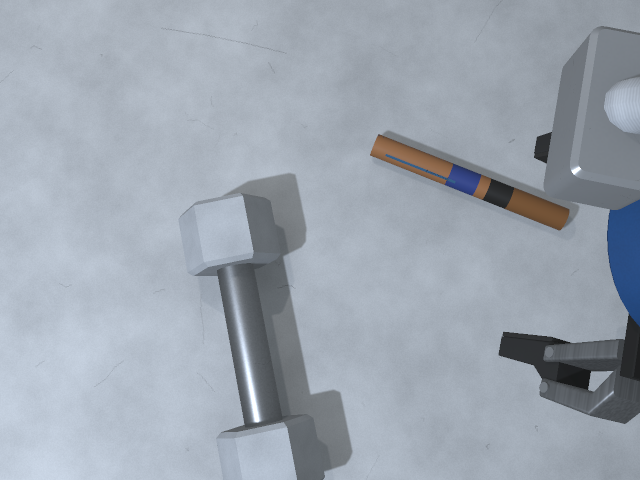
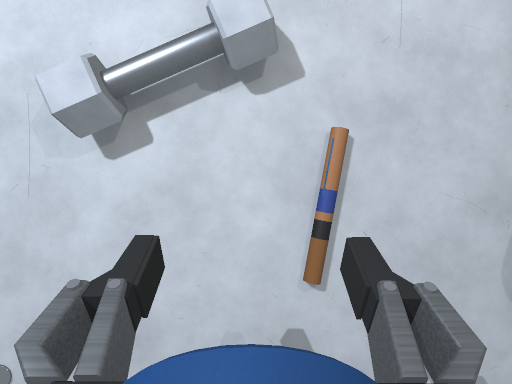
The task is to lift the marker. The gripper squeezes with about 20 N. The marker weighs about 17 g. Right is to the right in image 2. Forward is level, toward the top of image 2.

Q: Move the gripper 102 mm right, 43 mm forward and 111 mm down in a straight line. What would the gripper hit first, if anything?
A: Nothing
